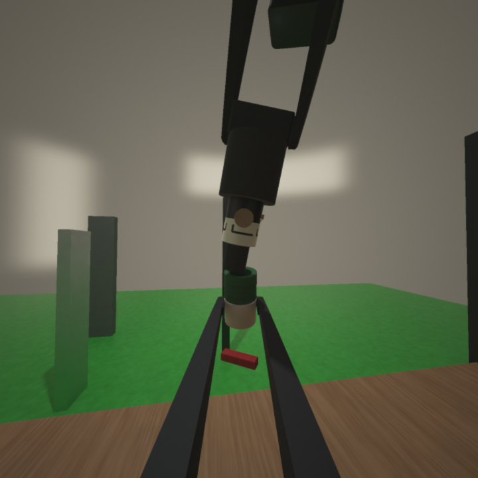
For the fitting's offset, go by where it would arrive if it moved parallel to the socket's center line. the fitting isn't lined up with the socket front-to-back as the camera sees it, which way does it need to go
back, away from the camera
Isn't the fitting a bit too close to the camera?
Yes
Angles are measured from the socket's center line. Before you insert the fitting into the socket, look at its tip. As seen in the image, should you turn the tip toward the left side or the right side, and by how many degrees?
The right side, 10.7 degrees
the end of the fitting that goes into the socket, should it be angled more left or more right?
right
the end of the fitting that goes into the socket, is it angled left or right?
left
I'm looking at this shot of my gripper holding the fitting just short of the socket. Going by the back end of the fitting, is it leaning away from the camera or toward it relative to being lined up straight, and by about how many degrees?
Away from the camera, 5.5°
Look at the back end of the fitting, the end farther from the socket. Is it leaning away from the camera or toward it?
Away
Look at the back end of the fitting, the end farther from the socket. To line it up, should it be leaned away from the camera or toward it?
Toward it
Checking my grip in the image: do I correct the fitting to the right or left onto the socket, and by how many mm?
Right, 4.1 mm
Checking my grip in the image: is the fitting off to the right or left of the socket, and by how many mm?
Left, 4.1 mm
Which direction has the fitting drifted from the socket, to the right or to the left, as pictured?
It has drifted to the left.
